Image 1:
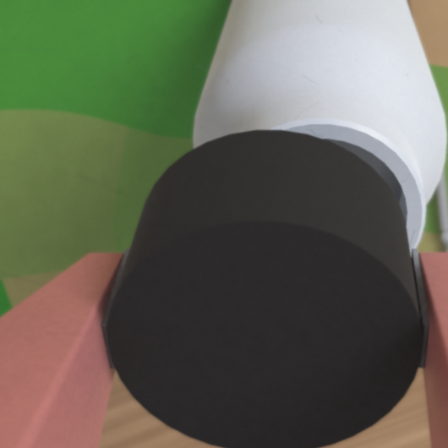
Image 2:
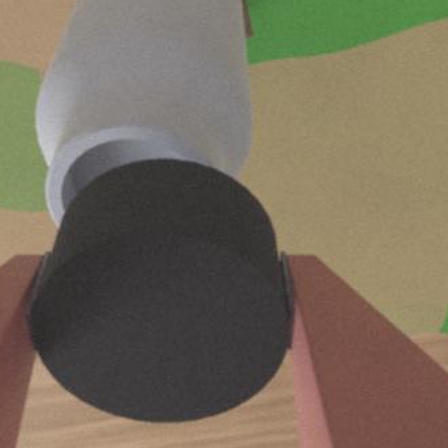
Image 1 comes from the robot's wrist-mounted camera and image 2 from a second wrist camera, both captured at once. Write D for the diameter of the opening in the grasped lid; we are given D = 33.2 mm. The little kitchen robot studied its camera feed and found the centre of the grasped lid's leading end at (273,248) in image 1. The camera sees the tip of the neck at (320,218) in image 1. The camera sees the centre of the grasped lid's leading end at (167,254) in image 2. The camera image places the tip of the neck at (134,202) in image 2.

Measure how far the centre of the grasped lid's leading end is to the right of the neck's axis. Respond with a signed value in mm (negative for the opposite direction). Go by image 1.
-6

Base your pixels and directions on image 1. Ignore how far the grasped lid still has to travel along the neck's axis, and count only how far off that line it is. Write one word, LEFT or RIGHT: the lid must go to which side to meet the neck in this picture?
RIGHT

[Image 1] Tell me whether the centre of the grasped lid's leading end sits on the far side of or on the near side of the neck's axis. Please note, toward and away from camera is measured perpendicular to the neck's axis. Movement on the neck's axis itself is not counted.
near side

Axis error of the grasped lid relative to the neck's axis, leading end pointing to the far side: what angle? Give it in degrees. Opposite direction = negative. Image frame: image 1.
-4

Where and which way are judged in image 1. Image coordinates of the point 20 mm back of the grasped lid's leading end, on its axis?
(265,350)

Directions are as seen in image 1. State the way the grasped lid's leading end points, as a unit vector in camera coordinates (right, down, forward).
[0.00, -0.59, 0.81]

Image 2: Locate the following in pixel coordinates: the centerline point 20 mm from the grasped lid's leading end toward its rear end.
(161,338)

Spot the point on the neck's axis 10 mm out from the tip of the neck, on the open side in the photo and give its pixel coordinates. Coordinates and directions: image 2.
(129,238)

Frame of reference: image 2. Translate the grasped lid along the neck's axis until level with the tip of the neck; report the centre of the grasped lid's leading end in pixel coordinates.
(170,212)

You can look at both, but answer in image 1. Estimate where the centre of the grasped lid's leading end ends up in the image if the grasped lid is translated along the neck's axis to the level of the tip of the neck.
(277,206)
